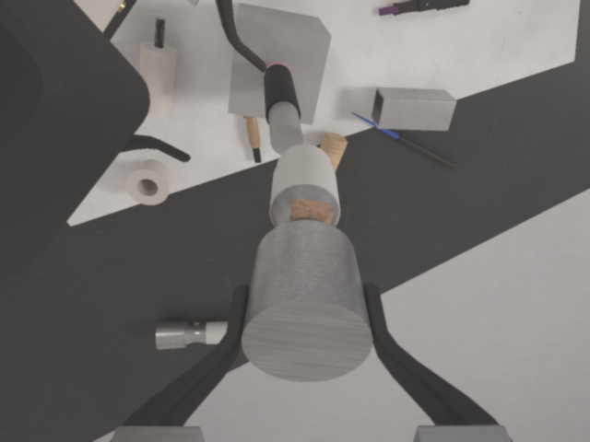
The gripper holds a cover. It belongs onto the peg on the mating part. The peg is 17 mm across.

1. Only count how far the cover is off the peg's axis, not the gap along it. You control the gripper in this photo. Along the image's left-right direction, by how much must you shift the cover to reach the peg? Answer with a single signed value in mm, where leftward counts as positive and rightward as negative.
+6 mm
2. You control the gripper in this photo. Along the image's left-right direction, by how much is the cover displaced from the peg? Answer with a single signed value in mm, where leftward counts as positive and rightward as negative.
-6 mm
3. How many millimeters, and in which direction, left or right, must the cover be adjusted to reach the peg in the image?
6 mm, left
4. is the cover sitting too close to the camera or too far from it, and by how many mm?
too far from the camera, 3 mm
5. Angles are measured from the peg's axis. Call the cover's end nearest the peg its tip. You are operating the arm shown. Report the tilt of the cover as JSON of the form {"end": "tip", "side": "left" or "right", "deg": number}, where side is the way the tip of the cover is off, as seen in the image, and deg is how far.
{"end": "tip", "side": "right", "deg": 5.1}
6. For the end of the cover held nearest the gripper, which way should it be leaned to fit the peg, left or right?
right
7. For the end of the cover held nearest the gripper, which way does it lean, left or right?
left
